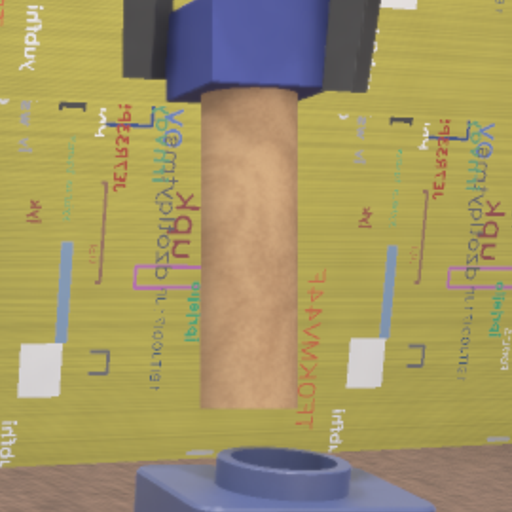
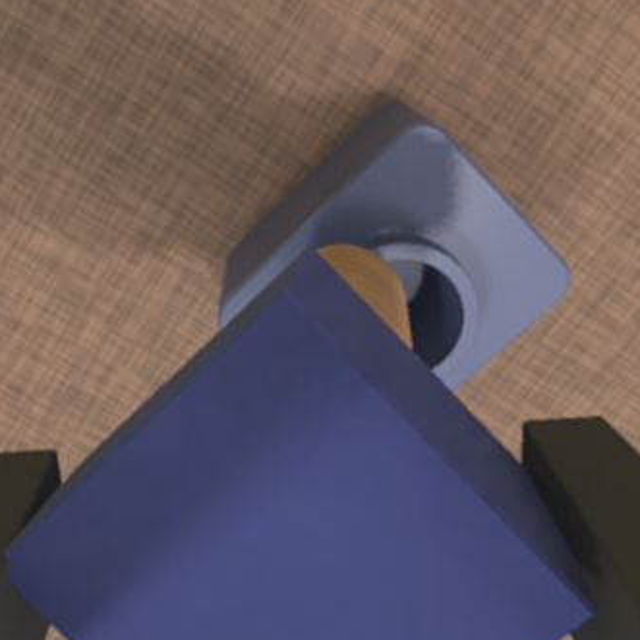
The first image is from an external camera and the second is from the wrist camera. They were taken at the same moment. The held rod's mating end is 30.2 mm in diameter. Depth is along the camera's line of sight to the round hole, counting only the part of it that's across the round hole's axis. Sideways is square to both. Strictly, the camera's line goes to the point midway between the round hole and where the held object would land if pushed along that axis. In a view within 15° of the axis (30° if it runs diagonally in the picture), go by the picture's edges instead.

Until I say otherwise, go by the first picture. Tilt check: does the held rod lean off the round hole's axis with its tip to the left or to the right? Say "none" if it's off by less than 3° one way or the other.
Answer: Right
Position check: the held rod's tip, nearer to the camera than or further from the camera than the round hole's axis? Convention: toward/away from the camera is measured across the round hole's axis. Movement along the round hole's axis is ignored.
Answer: Further
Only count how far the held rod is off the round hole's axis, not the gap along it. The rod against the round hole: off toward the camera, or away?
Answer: away
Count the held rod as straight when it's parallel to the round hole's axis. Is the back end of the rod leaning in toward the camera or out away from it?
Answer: away
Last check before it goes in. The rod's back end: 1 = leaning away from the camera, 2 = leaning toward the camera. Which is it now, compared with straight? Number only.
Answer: 1
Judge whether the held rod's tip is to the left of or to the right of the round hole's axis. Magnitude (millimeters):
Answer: 12.1 mm left
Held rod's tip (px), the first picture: [248, 408]
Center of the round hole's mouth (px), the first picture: [284, 459]
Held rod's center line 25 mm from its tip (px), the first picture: [248, 329]
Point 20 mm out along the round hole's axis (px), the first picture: [289, 395]
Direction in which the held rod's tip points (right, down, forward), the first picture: [0.00, 1.00, 0.00]
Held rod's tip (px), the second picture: [342, 307]
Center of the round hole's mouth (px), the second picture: [400, 320]
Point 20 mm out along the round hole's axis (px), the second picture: [413, 350]
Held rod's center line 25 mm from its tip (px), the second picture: [336, 332]
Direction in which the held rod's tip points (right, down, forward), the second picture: [0.13, -0.19, 0.97]
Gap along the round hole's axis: 12.6 mm
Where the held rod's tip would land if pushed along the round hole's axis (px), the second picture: [337, 290]
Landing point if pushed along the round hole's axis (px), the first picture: [245, 448]
